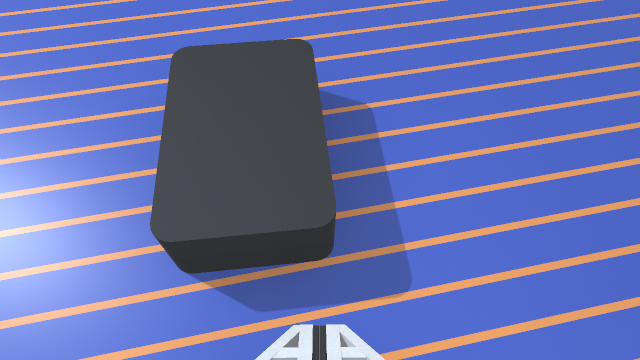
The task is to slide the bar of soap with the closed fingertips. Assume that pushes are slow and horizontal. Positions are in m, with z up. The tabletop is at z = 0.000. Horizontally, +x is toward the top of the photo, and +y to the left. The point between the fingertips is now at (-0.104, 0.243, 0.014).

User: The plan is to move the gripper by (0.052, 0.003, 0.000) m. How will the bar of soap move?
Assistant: It slides, and turns counterclockwise by about 15° (seen from above).

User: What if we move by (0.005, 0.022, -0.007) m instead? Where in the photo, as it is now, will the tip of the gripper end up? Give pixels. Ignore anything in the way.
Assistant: (240, 337)

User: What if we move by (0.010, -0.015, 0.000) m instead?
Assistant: (375, 308)
